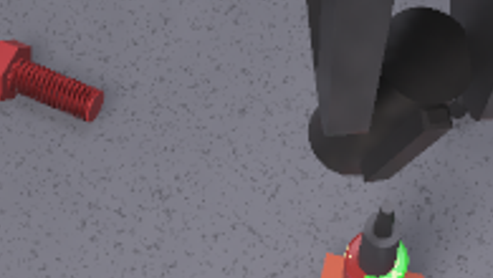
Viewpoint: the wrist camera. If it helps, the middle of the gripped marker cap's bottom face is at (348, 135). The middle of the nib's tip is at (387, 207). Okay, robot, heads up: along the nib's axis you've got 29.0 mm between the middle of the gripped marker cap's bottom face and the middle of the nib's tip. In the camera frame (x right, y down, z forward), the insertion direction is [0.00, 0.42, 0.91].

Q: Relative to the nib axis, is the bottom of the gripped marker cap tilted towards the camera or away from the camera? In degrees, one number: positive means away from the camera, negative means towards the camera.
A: 3

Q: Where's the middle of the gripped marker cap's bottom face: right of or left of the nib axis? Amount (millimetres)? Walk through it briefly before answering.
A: Bottom at (348, 135), nib at (387, 207)
Gap along the axis ≈ 29.0 mm
Pushed straight on, it lands at (340, 208)
Its miss has a component of 46.1 px left
Scale that way ≈ 6.7 px/mm
Offset = 46.1 / 6.7 = 6.9 mm
So: Left, 6.9 mm

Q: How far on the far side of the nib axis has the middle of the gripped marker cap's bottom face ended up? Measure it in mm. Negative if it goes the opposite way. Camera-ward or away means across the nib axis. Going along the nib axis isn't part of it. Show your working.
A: Bottom at (348, 135), nib at (387, 207)
Gap along the axis ≈ 29.0 mm
Pushed straight on, it lands at (340, 208)
Its miss has a component of 9.6 px towards the camera
Scale that way ≈ 6.34 px/mm
Offset = 9.6 / 6.34 = 1.5 mm
So: -1.5
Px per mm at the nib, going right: 6.7
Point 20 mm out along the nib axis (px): (398, 159)
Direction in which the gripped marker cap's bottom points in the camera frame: [-0.23, 0.32, 0.92]
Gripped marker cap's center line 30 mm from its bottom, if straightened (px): (360, 27)
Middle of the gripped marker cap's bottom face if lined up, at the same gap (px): (403, 133)
